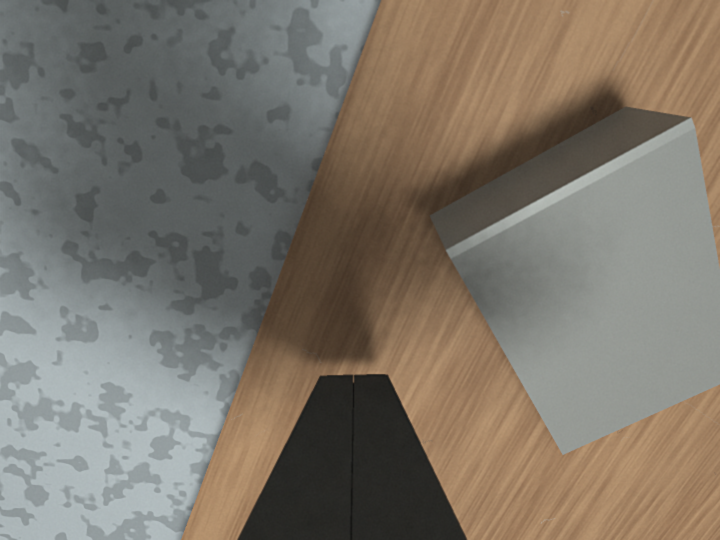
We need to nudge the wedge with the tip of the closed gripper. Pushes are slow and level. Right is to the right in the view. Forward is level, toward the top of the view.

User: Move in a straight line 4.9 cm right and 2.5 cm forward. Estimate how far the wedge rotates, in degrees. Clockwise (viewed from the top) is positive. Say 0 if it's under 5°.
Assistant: 0

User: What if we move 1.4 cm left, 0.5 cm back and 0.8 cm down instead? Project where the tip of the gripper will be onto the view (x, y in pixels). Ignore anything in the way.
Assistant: [297, 385]

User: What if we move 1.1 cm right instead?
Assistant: [402, 385]

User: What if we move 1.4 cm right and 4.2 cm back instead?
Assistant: [409, 523]

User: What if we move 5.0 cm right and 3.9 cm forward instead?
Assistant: [592, 222]
